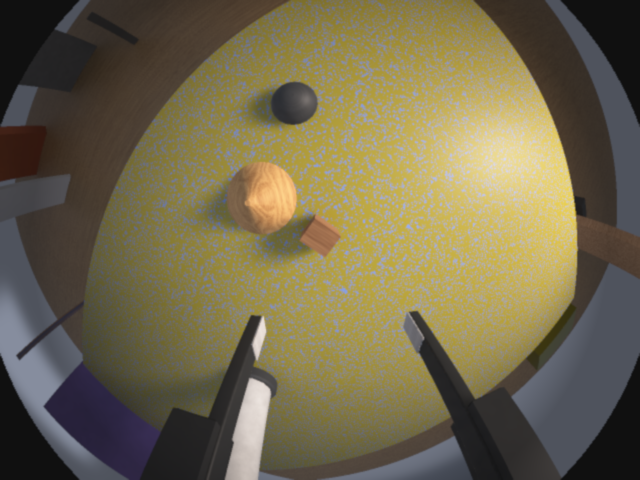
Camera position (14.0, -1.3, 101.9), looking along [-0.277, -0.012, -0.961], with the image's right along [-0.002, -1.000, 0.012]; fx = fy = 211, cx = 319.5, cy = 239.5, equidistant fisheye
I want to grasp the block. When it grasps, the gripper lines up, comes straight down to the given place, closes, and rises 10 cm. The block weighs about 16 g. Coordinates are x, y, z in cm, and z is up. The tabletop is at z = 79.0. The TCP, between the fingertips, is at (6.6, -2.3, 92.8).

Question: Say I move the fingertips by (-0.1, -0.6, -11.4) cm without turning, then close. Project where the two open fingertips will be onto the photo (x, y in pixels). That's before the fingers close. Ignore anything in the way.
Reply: (295, 255) and (370, 254)

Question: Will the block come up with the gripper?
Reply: No.
